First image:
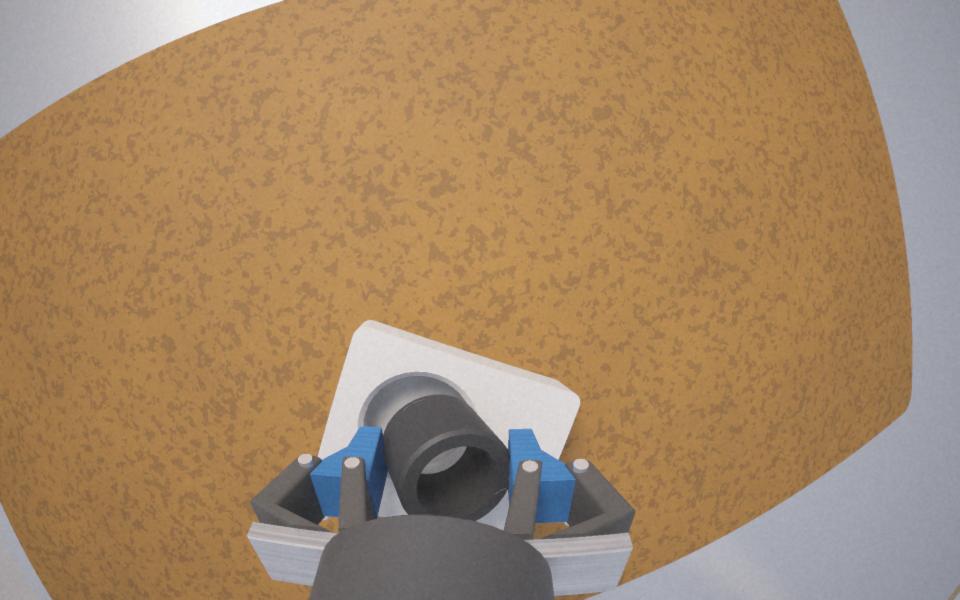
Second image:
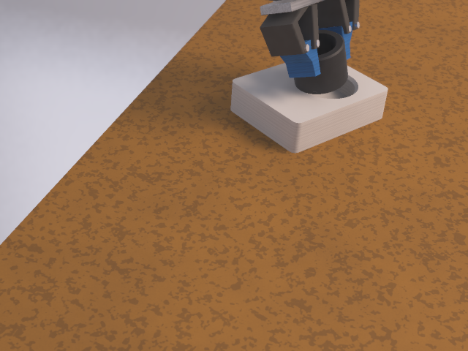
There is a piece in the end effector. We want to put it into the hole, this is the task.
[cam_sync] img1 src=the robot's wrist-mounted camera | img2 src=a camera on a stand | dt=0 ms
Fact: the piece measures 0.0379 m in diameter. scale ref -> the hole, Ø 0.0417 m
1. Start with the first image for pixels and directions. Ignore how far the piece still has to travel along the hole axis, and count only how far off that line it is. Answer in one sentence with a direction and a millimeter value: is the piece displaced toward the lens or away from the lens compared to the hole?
It is displaced 2.8 mm away from the lens.
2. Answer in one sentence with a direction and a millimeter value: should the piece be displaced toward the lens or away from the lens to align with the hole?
It should be displaced 2.8 mm toward the lens.
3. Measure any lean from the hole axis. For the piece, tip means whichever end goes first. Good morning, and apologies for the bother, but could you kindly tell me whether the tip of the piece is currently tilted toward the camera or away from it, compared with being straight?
Toward
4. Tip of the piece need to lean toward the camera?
No
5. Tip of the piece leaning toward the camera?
Yes
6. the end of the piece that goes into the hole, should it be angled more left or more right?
right
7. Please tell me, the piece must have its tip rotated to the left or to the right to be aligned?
To the right.
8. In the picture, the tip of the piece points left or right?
left
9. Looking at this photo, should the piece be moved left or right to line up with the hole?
It should be moved left.
